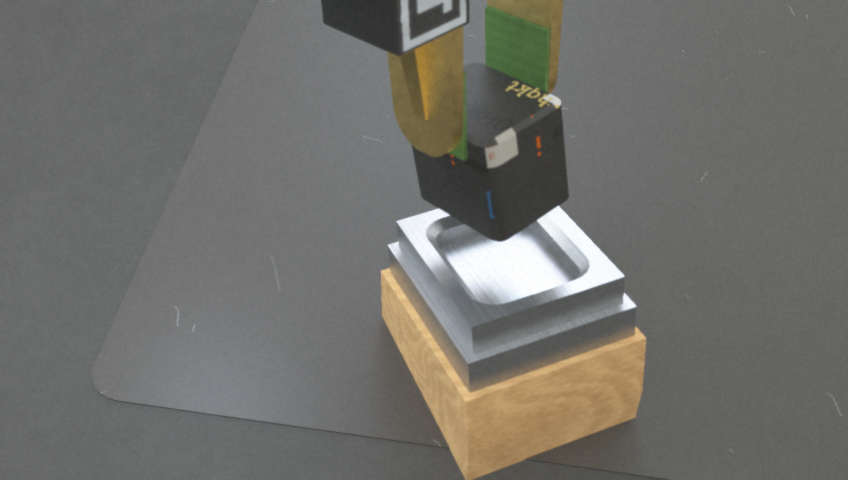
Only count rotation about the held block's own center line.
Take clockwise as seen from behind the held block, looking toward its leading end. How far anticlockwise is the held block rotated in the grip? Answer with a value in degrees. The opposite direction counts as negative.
-5.3
